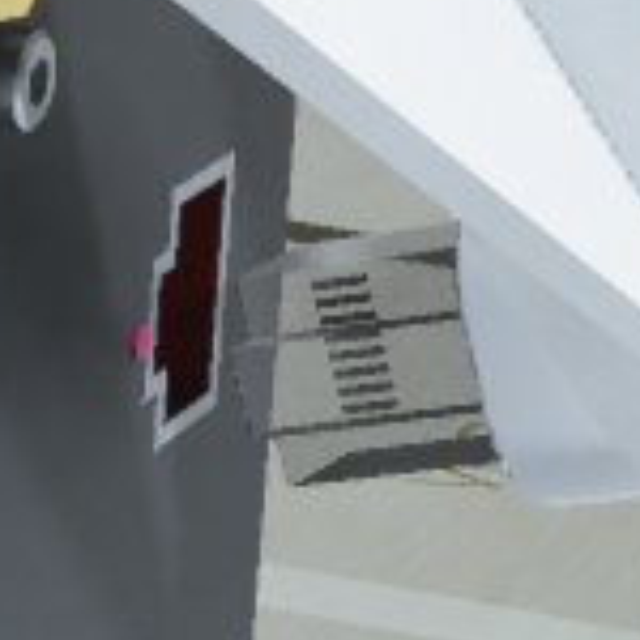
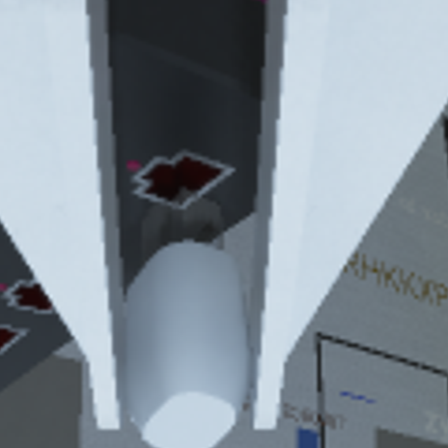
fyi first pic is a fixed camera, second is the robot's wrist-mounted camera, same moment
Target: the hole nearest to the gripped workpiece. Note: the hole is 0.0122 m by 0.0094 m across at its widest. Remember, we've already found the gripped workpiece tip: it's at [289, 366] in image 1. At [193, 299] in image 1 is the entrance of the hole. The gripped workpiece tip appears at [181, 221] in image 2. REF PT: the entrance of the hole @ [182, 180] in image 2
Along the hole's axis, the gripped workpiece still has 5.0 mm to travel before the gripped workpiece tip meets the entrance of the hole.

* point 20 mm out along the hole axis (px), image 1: [553, 362]
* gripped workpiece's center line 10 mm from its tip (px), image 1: [449, 345]
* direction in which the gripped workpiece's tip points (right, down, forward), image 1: [-0.80, 0.08, 0.59]
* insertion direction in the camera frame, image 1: [-0.92, -0.19, 0.34]
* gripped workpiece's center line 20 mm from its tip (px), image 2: [185, 311]
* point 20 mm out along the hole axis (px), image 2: [182, 299]
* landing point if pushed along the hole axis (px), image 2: [181, 194]
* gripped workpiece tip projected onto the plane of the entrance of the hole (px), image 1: [202, 351]

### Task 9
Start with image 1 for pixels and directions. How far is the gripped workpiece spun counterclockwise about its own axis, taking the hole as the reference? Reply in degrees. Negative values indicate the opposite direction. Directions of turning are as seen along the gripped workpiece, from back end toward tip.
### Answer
2

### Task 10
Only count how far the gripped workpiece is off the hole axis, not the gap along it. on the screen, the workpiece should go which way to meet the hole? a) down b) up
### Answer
b

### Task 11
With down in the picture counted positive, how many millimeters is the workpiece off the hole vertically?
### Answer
2.6 mm

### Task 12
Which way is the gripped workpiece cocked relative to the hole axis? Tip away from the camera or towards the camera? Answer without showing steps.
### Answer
away

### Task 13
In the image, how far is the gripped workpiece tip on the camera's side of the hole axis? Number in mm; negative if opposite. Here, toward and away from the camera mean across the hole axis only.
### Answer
-2.9

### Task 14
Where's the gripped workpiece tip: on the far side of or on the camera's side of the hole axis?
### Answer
far side

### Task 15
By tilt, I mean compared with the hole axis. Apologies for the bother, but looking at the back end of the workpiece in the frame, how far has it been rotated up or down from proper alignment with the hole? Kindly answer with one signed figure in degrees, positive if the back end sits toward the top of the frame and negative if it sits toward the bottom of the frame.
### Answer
+15°

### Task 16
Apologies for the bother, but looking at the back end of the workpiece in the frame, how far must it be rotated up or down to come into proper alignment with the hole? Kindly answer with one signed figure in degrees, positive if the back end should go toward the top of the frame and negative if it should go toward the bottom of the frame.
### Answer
-15°
